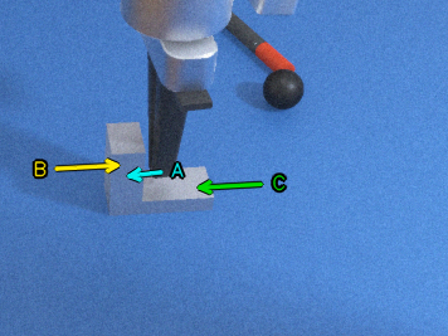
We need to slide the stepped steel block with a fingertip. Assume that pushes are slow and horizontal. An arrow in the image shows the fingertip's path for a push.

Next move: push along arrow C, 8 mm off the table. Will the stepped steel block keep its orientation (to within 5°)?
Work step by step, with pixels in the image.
The push goes from (261, 184) to (200, 187).
In the image, it goes mostly left.
The center of mass is at (140, 176). Projected to the push's height, it's at (139, 191).
The push's line passes through the center of mass.
Pushing left, through the center of mass, slides it with almost no turn.
Answer: Yes.
